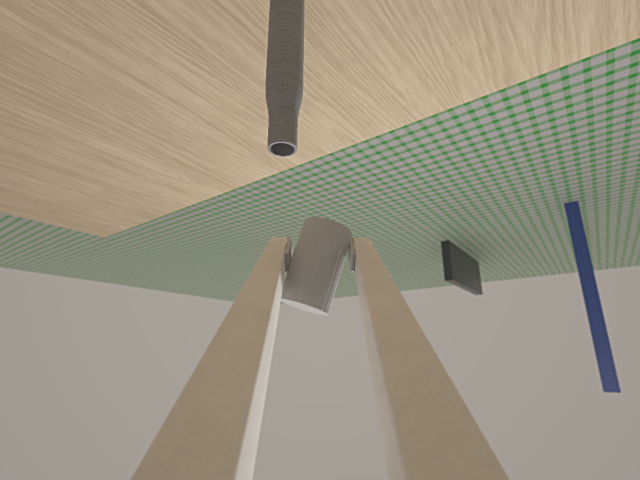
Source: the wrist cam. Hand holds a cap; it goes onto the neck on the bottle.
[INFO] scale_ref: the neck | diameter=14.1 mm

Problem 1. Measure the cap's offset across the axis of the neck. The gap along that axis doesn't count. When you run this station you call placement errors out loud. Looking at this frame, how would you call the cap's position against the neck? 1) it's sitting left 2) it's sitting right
2
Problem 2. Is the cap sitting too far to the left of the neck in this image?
No
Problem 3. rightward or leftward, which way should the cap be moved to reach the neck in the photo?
leftward
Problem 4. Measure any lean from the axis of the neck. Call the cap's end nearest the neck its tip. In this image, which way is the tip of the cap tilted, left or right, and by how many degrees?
Right, 17 degrees
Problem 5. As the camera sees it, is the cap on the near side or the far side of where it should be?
the near side
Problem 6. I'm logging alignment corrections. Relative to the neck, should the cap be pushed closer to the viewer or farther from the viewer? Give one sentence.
It should be pushed farther from the viewer.
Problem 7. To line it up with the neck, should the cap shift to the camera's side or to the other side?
the other side
